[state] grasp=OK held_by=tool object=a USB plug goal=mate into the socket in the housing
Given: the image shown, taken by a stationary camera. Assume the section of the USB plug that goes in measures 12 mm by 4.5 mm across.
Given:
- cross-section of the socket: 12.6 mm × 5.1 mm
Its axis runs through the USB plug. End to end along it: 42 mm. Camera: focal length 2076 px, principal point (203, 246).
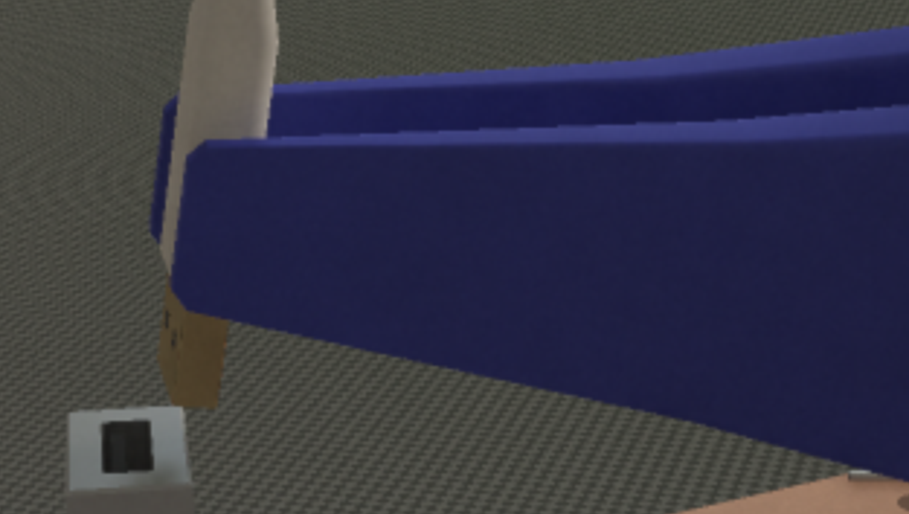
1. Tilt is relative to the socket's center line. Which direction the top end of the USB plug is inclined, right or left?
It is inclined to the right.
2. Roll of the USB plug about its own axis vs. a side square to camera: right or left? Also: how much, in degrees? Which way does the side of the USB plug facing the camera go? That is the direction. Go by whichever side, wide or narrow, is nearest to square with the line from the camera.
10.8° right
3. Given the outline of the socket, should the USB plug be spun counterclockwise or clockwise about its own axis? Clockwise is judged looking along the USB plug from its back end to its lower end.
clockwise
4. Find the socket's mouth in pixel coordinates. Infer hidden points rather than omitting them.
(126, 445)
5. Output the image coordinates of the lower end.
(186, 384)
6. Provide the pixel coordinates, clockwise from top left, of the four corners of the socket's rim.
(100, 422), (150, 419), (154, 470), (102, 474)
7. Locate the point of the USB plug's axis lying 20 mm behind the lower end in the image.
(211, 192)
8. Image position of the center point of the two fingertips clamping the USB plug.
(167, 196)
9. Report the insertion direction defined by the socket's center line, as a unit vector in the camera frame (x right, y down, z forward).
[0.04, 0.95, 0.32]
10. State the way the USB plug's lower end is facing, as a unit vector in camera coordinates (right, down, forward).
[-0.12, 0.94, 0.32]
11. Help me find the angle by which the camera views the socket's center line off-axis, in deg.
65.8
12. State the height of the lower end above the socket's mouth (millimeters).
7
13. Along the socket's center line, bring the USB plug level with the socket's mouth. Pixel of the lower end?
(189, 444)
